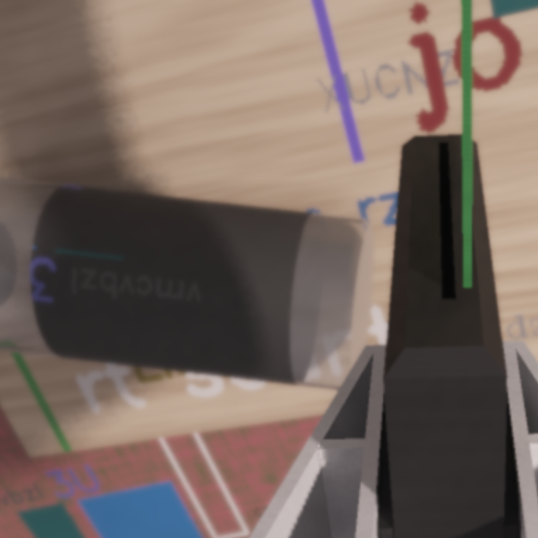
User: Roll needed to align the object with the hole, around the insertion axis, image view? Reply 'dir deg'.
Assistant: ccw 2
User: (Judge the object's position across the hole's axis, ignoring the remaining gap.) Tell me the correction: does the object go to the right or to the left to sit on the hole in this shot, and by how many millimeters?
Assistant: To the left, 3 millimeters
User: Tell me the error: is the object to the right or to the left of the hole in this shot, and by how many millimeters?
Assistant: To the right, 3 millimeters
